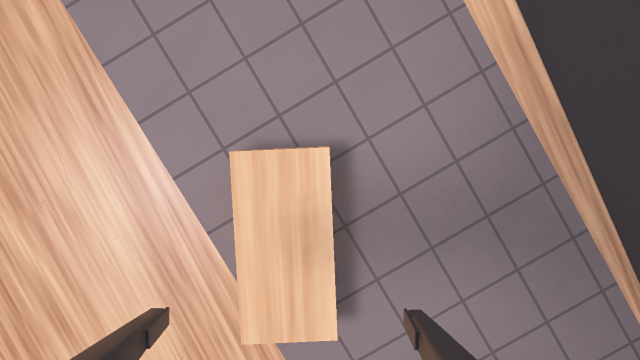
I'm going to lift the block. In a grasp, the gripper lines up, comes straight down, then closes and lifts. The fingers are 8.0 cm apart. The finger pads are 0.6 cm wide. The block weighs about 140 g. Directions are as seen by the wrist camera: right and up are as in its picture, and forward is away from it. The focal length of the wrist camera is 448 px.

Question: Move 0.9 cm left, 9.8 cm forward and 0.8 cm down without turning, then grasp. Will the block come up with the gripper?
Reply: No
